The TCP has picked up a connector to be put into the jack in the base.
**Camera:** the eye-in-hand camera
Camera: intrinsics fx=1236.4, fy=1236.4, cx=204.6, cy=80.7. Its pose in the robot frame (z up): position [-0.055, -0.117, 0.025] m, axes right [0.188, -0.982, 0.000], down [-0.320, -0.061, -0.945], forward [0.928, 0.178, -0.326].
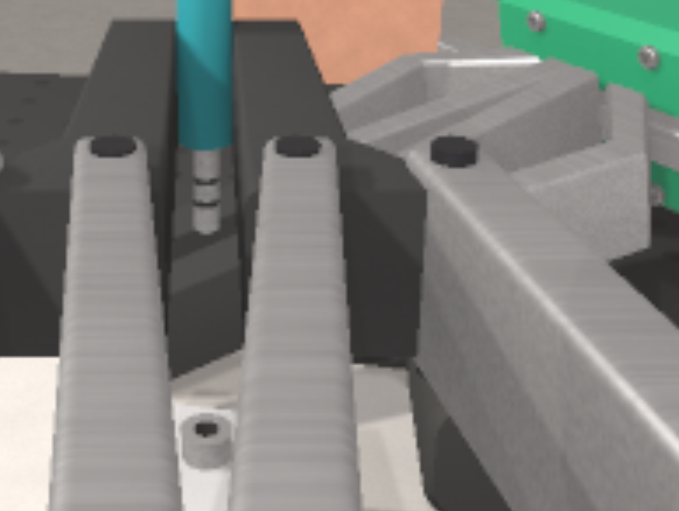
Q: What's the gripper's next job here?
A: It's lined up and straight, so guide it straight in.
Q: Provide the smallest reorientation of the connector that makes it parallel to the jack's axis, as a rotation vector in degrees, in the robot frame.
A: [0, 0, 0]
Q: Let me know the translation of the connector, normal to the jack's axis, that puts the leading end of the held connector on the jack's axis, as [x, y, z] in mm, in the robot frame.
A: [-0.1, 0.0, 0.0]
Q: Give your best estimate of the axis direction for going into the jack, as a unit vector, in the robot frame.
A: [0.00, 0.00, -1.00]
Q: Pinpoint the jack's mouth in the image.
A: (206, 429)
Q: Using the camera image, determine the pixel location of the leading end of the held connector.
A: (206, 230)
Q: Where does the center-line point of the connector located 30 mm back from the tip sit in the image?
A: (204, 31)
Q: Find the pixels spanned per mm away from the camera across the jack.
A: 3.9
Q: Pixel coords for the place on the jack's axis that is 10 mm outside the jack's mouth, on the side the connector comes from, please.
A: (206, 372)
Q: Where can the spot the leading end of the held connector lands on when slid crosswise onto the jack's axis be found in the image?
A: (206, 230)
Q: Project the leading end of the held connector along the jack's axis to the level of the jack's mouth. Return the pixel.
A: (206, 428)
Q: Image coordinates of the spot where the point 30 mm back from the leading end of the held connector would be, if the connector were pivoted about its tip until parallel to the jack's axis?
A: (206, 31)
